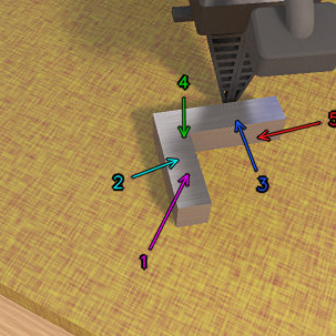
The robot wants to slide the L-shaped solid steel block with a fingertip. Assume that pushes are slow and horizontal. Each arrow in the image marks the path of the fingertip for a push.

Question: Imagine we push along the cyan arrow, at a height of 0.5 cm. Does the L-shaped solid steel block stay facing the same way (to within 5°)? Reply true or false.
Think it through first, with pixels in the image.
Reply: The push goes from (132, 177) to (177, 160).
In the image, it goes mostly right.
The center of mass is at (204, 145). Projected to the push's height, it's at (204, 152).
The push's line passes through the center of mass.
Pushing right, through the center of mass, slides it with almost no turn.
Answer: true
